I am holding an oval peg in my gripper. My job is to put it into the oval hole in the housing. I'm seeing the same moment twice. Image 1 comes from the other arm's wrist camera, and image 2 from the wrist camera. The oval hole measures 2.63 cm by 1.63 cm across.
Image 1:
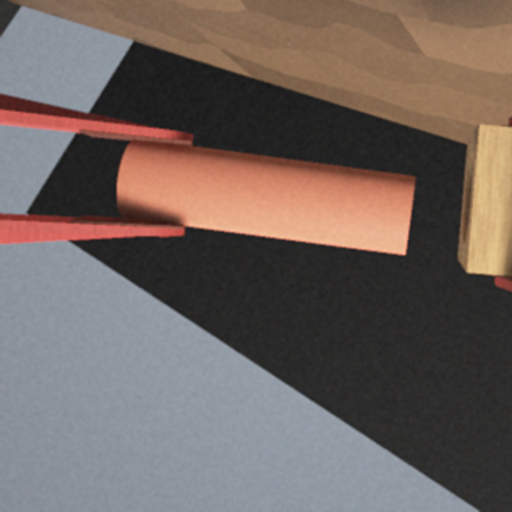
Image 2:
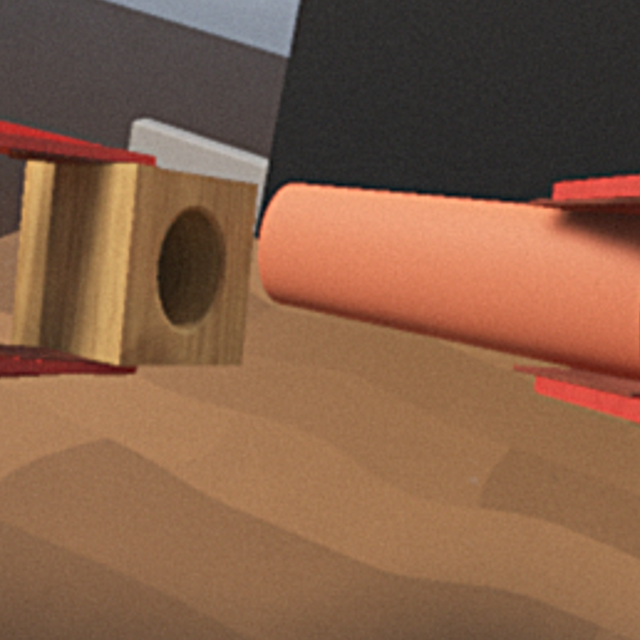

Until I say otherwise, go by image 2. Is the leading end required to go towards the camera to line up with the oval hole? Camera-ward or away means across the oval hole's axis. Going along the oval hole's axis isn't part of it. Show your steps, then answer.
Image 2: leading end at (288, 244), oval hole at (192, 270)
Image 1: leading end at (410, 215), oval hole at (467, 197)
Let g be the gap along the axis, d the offset away from image 2's camera, and s the offset downward in image 2
s ≈ -7.5 mm
In image 2 it looks 19.5 mm out along the axis: 0.57 g + 0.82 d + 0.02 s = 19.5
In image 1 it looks 18.3 mm out along the axis: 0.99 g + 0.1 d = 18.3
Solving: g = 17.3 mm, d = 12.0 mm
=> yes
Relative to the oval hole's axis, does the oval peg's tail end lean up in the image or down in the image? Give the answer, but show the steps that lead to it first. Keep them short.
Leading end at (288, 244)
50 mm back along its center line: (463, 271)
If it were straight, that would be at (465, 258)
The difference has a component of 13.4 px down in the image
At about 5.53 px/mm, that's 13.4 / 5.53 = 2.4 mm
Its tail end leans asin(2.4 / 50) = 3° that way, so its leading end points up in the image
=> down
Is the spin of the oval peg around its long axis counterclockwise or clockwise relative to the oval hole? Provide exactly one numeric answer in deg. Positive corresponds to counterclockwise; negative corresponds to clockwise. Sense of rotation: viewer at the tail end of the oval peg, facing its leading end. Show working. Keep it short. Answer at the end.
Across its leading end, its midline runs from (281, 303) to (296, 185)
Matched to the oval hole, that would run from (281, 303) to (296, 185)
So it's rolled about 0°
=> 0
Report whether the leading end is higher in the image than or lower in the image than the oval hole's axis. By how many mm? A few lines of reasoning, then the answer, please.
Leading end at (288, 244), oval hole at (192, 270)
Gap along the axis ≈ 17.1 mm
Pushed straight in, it lands at (240, 240)
Its miss has a component of 33.6 px up in the image
Scale that way ≈ 4.51 px/mm
Offset = 33.6 / 4.51 = 7.5 mm
=> 7.5 mm higher
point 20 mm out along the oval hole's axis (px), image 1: (403, 192)
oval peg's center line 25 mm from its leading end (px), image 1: (334, 205)
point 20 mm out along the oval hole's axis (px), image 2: (248, 276)
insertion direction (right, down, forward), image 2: [-0.71, -0.08, 0.70]
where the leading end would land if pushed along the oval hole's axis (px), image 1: (462, 220)
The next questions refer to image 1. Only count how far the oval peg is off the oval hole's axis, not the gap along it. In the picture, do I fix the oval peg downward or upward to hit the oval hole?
Fix it upward in the picture.
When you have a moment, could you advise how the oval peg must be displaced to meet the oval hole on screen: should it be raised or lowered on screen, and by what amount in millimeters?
Raised, 7.2 mm
